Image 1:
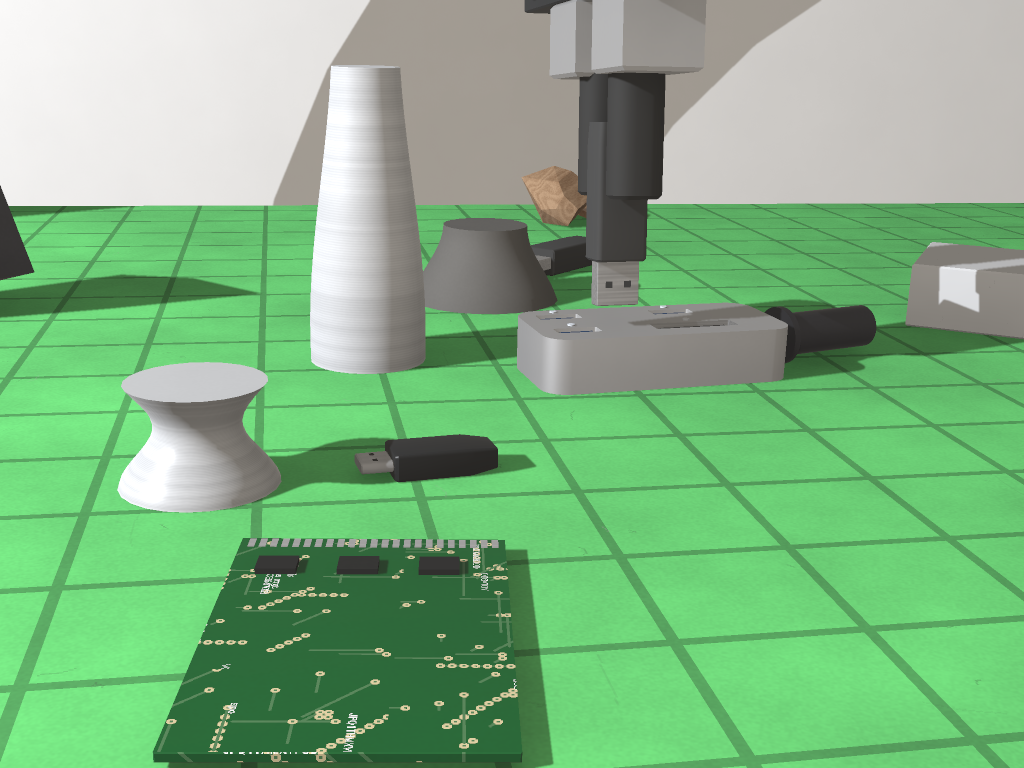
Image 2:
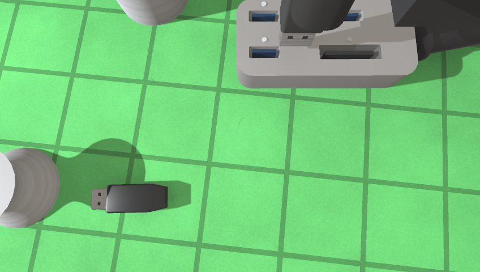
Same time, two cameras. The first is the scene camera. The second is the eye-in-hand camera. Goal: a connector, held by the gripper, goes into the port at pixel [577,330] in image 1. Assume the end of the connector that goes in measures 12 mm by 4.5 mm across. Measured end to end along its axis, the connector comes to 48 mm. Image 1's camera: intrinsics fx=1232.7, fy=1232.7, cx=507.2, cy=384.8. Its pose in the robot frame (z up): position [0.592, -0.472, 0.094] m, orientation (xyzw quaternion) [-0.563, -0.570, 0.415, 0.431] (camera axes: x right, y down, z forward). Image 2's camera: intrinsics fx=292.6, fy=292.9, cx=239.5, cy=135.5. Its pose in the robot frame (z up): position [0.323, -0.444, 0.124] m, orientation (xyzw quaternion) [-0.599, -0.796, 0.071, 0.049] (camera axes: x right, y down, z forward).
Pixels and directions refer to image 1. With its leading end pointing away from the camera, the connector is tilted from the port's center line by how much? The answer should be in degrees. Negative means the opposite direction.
-5
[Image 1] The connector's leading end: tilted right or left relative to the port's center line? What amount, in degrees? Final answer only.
right, 1 degree
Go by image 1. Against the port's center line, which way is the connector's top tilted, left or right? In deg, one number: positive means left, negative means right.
1
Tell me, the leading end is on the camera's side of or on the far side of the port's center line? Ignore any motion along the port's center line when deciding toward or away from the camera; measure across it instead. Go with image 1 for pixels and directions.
far side
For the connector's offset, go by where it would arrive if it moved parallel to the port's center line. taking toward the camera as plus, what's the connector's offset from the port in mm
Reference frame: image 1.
-5.1 mm
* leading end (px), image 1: (614, 304)
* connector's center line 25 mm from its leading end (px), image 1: (616, 211)
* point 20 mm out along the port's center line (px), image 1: (580, 256)
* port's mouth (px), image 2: (264, 52)
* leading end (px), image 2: (294, 41)
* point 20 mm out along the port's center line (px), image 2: (269, 24)
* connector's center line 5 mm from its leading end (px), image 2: (297, 33)
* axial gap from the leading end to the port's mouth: 6.3 mm
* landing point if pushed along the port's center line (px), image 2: (291, 48)
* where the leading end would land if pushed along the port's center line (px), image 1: (613, 326)
